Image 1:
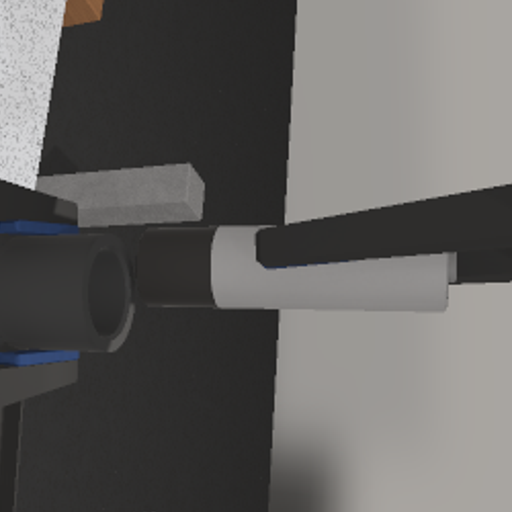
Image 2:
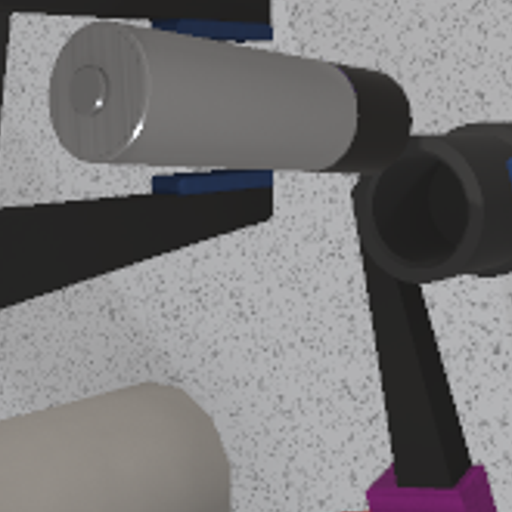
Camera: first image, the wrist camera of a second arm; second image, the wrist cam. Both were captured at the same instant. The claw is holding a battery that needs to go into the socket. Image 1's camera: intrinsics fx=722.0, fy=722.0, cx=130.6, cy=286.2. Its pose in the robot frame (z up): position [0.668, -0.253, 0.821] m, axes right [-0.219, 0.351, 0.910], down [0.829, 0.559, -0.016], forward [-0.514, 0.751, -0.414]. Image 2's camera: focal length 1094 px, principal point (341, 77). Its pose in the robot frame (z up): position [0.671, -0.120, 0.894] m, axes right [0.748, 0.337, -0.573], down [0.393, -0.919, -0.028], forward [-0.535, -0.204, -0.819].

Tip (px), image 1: (148, 267)
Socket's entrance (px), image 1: (110, 292)
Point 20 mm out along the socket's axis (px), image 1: (225, 293)
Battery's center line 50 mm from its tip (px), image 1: (446, 267)
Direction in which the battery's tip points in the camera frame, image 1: [-0.94, -0.01, 0.35]
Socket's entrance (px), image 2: (416, 208)
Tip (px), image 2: (368, 122)
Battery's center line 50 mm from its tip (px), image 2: (94, 91)
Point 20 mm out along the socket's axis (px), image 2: (331, 221)
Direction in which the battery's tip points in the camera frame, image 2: [0.56, 0.10, 0.82]
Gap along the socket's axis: 1 mm
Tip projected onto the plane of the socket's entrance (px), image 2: (373, 122)
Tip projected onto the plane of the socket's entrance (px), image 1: (141, 267)
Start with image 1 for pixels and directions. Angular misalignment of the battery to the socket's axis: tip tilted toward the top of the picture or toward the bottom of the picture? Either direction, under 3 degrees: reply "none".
none
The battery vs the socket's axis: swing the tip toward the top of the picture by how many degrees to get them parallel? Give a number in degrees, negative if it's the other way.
-0.6
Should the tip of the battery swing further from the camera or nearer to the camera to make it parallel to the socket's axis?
Further
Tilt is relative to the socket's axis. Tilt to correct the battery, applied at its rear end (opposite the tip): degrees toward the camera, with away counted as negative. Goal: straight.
3.9°
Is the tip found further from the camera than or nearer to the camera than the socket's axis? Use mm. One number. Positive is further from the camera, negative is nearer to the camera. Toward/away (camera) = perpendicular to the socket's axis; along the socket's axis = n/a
13
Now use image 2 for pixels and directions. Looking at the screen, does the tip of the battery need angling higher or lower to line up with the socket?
Higher
